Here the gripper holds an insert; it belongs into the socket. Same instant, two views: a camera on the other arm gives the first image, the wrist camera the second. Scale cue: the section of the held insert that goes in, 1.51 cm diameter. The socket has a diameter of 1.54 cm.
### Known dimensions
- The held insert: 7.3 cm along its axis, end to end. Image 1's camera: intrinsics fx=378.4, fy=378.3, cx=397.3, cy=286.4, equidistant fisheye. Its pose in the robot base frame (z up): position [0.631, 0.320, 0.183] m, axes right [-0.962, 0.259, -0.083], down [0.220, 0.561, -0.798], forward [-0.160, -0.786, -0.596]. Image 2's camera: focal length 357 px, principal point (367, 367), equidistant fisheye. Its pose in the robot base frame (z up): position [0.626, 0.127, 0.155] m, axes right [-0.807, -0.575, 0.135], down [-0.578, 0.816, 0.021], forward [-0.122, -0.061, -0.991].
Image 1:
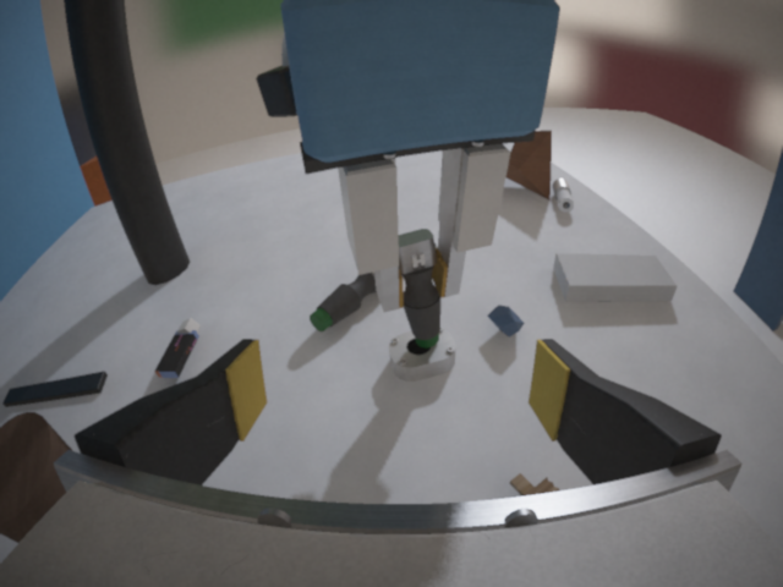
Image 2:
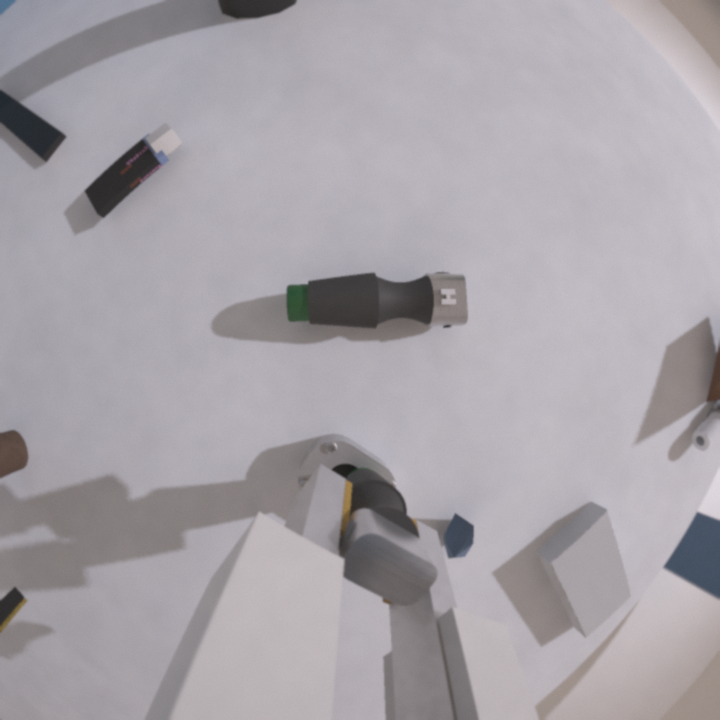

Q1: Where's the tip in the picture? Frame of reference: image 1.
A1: (427, 339)
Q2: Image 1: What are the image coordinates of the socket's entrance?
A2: (418, 346)
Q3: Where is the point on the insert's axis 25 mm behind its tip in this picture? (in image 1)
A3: (422, 309)
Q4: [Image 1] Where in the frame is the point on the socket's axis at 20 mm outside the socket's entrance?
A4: (417, 322)
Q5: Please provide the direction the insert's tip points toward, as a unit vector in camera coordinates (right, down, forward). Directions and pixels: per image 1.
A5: [0.16, 0.80, 0.58]
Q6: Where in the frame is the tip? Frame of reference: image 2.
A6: (362, 484)
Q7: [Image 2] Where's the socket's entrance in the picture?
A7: (345, 480)
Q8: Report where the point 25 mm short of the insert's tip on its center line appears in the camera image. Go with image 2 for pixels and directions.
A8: (368, 504)
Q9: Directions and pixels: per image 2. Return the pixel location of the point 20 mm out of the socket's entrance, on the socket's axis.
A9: (349, 498)
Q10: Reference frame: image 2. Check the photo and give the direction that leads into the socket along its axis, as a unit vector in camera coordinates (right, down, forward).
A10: [-0.14, -0.02, 0.99]
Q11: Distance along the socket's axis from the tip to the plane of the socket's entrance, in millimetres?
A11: 1 mm
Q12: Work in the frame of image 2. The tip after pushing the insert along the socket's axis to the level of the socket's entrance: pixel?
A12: (362, 483)
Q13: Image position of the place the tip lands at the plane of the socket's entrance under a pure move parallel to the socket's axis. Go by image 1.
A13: (427, 340)
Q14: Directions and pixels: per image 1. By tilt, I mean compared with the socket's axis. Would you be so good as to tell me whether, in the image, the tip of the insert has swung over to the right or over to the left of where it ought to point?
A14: It has swung 4° over to the right.
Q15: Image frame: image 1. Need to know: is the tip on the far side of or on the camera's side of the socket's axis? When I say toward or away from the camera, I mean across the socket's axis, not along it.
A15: Far side
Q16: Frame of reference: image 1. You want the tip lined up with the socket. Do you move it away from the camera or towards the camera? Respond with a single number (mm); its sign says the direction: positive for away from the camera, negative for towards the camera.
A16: -5
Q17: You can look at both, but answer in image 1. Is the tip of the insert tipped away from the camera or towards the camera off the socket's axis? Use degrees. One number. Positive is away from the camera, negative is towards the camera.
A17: -1
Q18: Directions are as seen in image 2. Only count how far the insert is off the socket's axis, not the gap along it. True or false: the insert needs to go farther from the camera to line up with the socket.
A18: False
